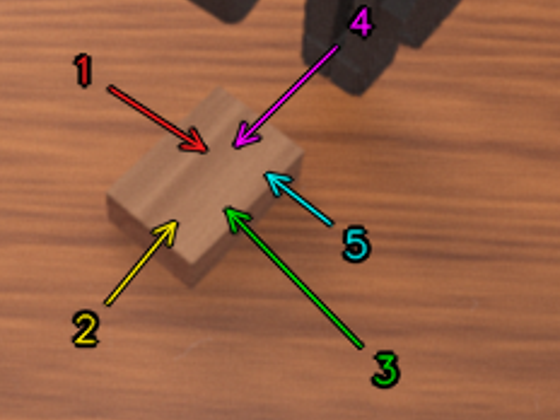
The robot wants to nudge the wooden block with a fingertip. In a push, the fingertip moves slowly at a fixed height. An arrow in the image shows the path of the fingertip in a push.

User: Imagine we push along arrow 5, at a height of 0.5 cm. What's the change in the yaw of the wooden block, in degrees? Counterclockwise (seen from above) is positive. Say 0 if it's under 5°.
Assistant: 27
